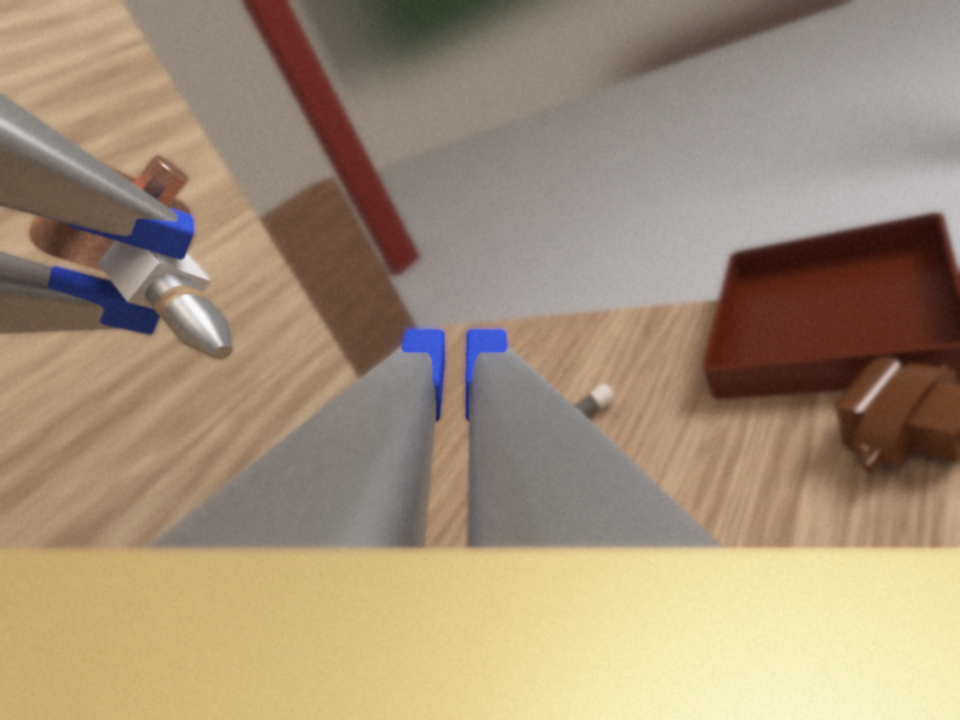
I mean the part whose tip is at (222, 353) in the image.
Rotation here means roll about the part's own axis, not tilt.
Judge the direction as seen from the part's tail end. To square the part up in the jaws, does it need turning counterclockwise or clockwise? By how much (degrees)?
clockwise, 19.2°

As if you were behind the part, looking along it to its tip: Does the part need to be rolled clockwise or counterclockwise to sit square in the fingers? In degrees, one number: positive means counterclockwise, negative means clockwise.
-19.2

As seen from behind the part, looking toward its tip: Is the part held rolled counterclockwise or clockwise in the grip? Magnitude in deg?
counterclockwise, 19.2°

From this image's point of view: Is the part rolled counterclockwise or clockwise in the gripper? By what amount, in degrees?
clockwise, 19.2°
